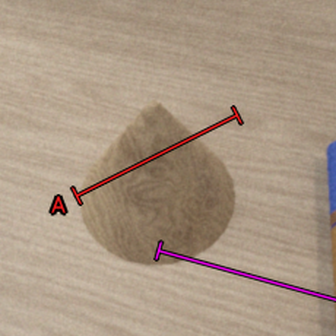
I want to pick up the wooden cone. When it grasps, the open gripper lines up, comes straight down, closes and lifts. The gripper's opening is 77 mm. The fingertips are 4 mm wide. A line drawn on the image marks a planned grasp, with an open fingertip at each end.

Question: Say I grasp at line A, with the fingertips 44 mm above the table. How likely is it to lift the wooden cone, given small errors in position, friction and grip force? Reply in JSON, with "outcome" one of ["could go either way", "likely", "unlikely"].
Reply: {"outcome": "unlikely"}
